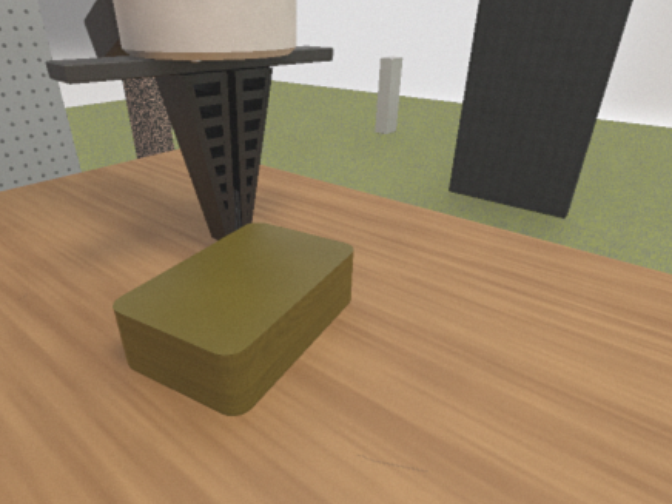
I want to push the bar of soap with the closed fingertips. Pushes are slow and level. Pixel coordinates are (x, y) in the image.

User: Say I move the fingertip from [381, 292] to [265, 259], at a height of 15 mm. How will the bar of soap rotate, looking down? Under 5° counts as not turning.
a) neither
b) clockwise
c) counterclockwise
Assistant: c
